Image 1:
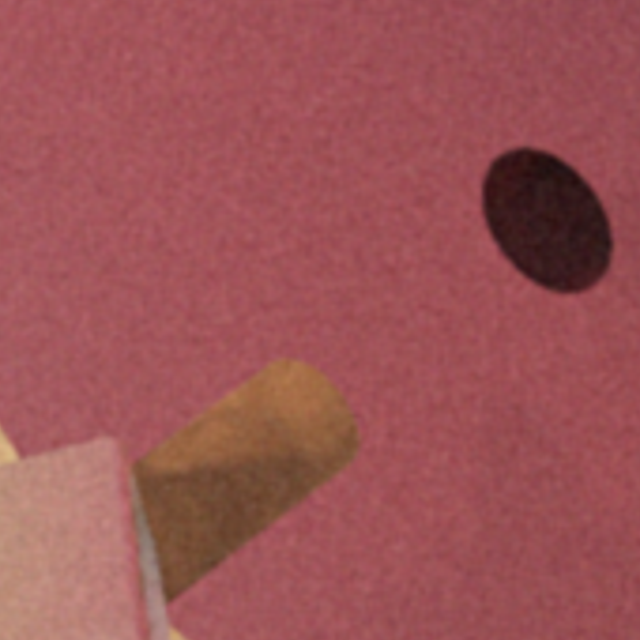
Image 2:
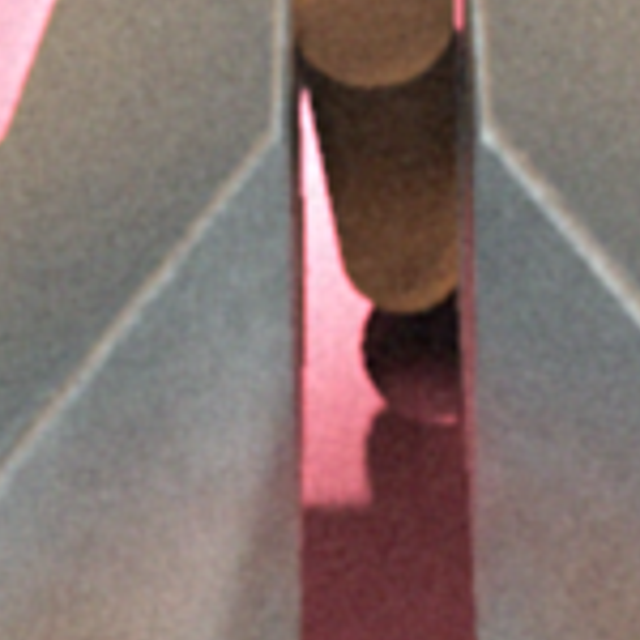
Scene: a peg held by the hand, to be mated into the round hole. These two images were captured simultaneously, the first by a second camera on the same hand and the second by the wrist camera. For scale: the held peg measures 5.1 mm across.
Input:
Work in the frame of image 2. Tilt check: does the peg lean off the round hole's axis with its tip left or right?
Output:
right
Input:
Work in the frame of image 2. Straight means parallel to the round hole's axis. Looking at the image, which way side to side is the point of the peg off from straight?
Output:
Right
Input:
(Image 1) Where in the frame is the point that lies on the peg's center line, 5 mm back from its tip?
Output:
(223, 479)
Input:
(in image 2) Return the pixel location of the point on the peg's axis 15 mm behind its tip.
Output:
(387, 131)
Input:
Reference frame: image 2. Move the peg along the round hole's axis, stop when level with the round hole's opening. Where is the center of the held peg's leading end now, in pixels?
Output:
(401, 334)
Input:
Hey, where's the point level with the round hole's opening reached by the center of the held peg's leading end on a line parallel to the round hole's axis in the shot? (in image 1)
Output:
(542, 252)
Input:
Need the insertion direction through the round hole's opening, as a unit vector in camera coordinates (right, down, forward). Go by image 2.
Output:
[0.03, 0.37, 0.93]
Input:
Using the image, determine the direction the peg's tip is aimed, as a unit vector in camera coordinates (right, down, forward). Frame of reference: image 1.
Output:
[0.75, -0.53, 0.39]
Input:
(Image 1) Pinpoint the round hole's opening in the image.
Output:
(545, 221)
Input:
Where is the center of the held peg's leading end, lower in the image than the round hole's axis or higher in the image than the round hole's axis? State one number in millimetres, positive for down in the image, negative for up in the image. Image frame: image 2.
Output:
-0.5
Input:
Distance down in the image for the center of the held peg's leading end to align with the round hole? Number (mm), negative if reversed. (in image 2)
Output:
+0.5
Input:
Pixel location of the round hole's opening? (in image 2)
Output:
(436, 345)
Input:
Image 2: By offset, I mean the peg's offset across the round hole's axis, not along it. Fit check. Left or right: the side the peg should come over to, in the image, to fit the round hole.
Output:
Right
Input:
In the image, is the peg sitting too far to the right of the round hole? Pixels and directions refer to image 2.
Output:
No
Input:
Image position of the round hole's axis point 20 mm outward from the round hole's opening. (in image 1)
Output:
(209, 453)
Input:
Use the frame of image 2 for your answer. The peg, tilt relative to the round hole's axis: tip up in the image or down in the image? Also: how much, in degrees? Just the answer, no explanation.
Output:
0°
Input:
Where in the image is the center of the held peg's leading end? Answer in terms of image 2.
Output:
(402, 248)
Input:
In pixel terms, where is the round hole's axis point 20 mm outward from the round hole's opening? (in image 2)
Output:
(444, 220)
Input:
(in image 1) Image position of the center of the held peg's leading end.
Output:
(310, 414)
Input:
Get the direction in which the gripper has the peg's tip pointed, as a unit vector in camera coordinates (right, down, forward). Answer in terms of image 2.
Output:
[0.07, 0.37, 0.92]
